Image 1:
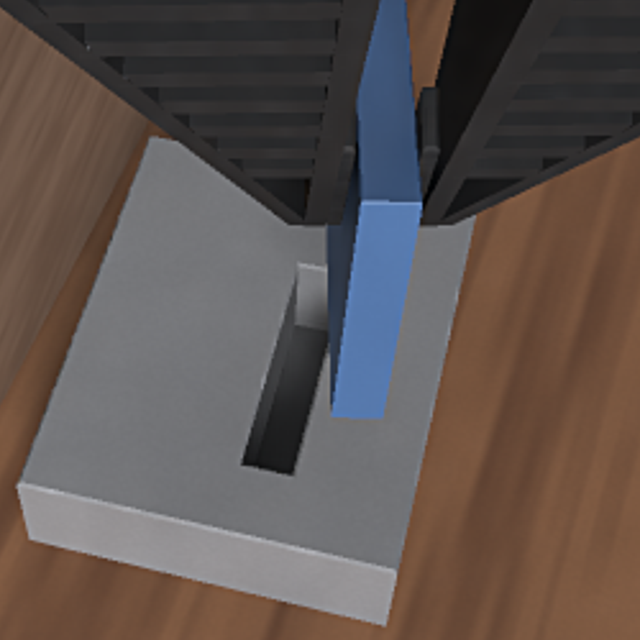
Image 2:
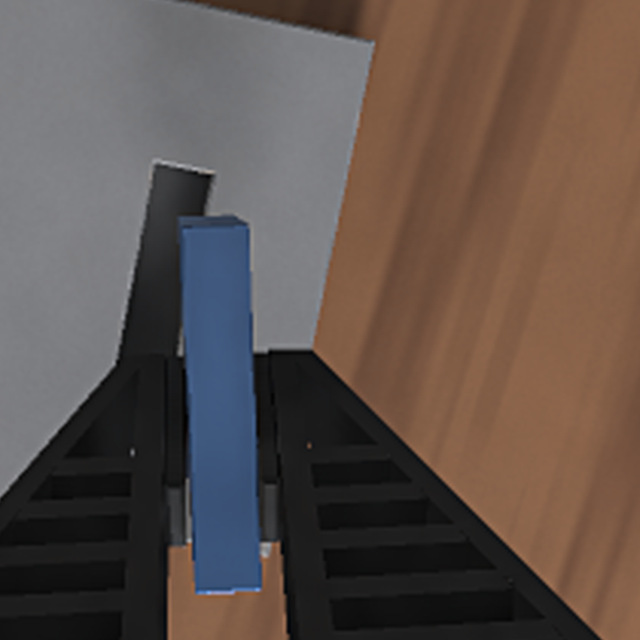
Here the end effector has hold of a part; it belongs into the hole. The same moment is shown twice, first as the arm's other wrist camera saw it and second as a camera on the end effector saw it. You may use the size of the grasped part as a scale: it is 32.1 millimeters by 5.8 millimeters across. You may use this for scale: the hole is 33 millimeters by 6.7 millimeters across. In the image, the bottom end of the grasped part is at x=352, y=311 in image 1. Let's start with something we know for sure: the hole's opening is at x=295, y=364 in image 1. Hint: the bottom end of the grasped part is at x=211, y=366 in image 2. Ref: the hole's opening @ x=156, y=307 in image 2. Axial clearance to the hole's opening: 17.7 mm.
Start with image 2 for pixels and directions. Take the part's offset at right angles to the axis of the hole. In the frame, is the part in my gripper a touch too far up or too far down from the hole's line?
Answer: down

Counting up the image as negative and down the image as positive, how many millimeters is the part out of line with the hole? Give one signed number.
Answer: +4.1 mm

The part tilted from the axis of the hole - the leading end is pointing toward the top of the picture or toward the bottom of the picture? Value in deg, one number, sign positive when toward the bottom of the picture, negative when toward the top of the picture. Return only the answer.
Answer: 3.3

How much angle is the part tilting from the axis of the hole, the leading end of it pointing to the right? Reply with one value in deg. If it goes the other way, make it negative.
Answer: -1.1

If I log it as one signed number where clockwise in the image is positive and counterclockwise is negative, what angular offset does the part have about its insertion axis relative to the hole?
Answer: -13.3°

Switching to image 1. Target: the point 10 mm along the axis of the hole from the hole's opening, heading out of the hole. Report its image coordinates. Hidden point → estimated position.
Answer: x=299, y=320

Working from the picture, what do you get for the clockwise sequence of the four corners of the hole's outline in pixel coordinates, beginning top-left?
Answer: x=298, y=264, x=346, y=274, x=292, y=473, x=240, y=462

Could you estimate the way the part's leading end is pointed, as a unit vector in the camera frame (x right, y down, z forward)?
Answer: [0.05, 0.59, 0.81]

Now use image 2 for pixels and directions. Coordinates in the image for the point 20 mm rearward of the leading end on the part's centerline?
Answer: x=216, y=388

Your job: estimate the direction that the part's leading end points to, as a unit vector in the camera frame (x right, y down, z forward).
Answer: [-0.13, -0.05, 0.99]

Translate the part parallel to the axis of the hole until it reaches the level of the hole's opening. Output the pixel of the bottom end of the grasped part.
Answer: x=210, y=341

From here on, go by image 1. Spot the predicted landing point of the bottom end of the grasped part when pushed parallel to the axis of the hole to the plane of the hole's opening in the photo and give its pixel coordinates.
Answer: x=342, y=391
